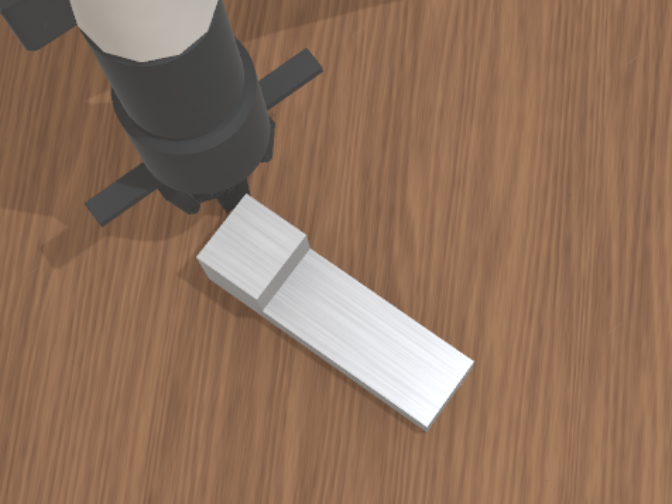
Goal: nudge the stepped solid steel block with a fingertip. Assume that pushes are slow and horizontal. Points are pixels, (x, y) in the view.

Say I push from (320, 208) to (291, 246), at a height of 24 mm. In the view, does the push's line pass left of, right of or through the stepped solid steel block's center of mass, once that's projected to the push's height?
Left of it

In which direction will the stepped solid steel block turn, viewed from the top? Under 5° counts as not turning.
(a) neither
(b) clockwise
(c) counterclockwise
c
